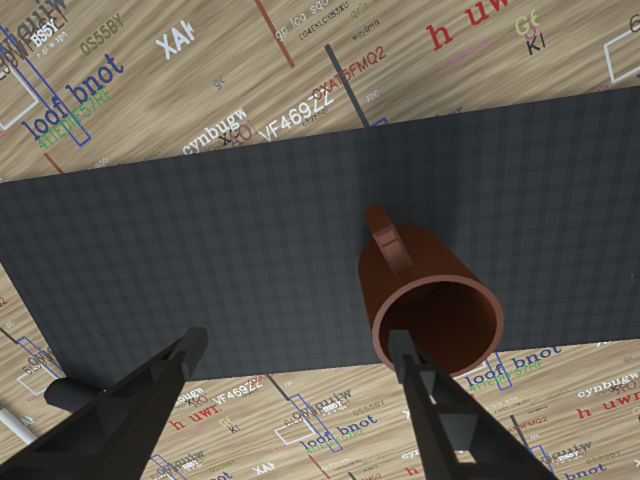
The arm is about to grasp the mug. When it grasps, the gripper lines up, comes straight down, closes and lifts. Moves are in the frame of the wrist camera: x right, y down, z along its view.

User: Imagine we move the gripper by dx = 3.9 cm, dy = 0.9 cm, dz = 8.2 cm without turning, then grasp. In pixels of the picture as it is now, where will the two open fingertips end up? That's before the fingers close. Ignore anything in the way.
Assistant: (317, 308) and (420, 309)

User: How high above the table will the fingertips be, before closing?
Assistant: 5.3 cm

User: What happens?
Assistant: It's held firmly, and lifts cleanly.

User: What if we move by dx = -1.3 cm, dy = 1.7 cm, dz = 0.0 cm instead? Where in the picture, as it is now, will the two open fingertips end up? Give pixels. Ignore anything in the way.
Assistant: (171, 382) and (351, 385)

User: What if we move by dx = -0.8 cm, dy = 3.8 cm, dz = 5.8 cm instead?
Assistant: (231, 369) and (349, 371)

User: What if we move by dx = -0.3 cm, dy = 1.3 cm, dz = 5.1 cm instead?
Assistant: (237, 328) and (360, 329)

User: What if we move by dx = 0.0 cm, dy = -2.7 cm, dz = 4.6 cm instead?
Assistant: (241, 256) and (368, 257)

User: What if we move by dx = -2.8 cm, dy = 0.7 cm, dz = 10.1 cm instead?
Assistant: (222, 300) and (315, 301)

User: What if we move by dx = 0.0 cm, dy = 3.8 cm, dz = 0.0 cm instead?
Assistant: (208, 437) and (388, 441)

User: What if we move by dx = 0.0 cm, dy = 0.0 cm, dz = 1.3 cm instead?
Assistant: (221, 325) and (381, 327)

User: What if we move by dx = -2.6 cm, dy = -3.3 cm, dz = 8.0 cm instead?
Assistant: (214, 243) and (318, 244)
